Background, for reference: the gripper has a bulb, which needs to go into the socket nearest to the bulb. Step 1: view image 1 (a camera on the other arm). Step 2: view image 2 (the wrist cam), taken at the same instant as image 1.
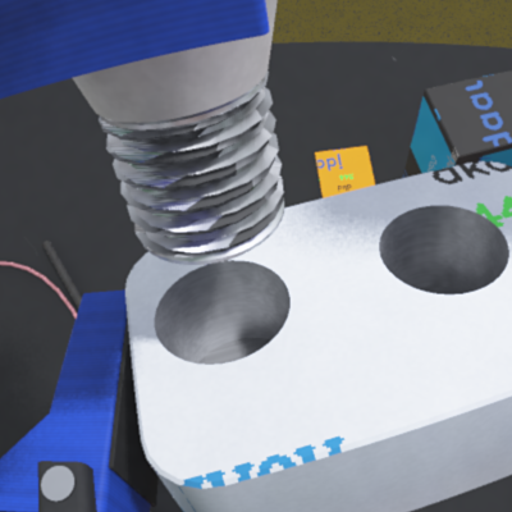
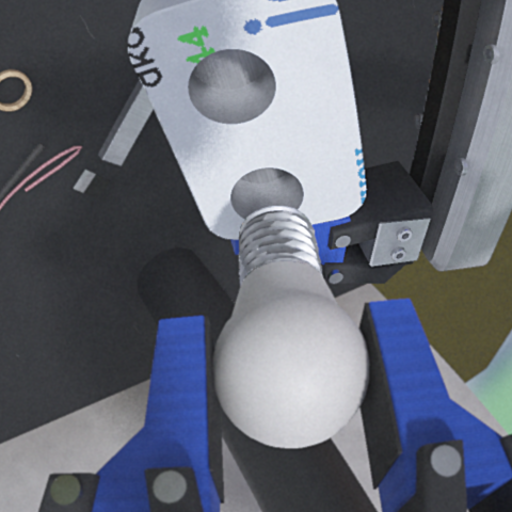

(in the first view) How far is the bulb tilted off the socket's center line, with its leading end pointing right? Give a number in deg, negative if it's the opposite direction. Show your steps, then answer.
Leading end at [211, 218]
10 mm back along its center line: [192, 140]
If it were straight, that would be at [190, 142]
The difference has a component of 3.0 px right
At about 10.01 px/mm, that's 3.0 / 10.01 = 0.3 mm
Its rear end leans asin(0.3 / 10) = 2° that way, so its leading end points left
Final answer: -2
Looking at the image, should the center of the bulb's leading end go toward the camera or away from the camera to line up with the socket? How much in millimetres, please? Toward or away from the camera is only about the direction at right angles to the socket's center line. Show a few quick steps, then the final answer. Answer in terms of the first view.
The first view: leading end at [211, 218], socket at [221, 308]
The second view: leading end at [276, 233], socket at [267, 197]
Let g be the gap along the axis, d the offset away from the first view's camera, and s the offset to the right in the first view
s ≈ 1.9 mm
In the first view it looks 9.8 mm out along the axis: 0.7 g + 0.72 d - 0.01 s = 9.8
In the second view it looks 0.6 mm across the axis (right is positive): -0.99 d - 0.12 s = 0.6
Solving: g = 14.9 mm, d = -0.8 mm
Final answer: 0.8 mm away
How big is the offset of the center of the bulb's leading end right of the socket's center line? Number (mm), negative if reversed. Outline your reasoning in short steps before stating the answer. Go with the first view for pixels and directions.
Leading end at [211, 218], socket at [221, 308]
Gap along the axis ≈ 15.0 mm
Pushed straight in, it lands at [237, 308]
Its miss has a component of 15.1 px right
Scale that way ≈ 7.81 px/mm
Offset = 15.1 / 7.81 = 1.9 mm
Final answer: 1.9
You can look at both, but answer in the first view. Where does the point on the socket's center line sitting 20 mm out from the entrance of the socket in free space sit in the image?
[182, 182]
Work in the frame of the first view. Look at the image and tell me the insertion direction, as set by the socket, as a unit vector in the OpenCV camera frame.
[0.15, 0.65, 0.74]
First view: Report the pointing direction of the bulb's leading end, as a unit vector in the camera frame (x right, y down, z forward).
[0.13, 0.67, 0.73]
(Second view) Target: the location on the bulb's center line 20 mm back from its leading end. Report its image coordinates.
[284, 303]
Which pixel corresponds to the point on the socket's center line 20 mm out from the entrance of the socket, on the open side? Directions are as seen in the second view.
[276, 256]
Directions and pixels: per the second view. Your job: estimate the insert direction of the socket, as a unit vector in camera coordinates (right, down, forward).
[0.00, -0.84, 0.54]
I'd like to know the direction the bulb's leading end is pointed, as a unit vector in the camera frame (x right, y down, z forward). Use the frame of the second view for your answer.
[0.03, -0.83, 0.56]
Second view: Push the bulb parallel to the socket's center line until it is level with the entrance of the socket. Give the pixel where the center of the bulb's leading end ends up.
[268, 190]
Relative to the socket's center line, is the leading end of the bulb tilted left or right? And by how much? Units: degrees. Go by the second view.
1 deg right
